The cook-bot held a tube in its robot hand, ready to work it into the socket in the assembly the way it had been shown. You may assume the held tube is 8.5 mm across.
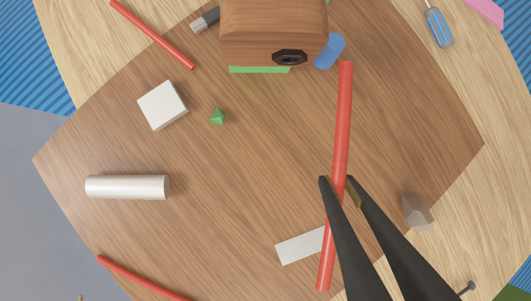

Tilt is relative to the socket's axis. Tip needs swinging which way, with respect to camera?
Toward the camera.
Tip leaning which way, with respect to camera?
Away from the camera.
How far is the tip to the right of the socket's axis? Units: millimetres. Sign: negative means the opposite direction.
33.3
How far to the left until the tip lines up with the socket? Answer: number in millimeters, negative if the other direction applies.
33.3
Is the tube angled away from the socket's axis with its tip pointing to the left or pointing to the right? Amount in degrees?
right, 6.2 degrees
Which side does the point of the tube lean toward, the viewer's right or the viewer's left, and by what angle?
The viewer's right, 6.2°
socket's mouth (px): (289, 61)
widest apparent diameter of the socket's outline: 17 px
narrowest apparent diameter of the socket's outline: 5 px
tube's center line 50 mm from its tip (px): (341, 148)
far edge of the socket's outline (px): (290, 63)
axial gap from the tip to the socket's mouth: 2.3 mm
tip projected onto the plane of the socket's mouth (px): (346, 59)
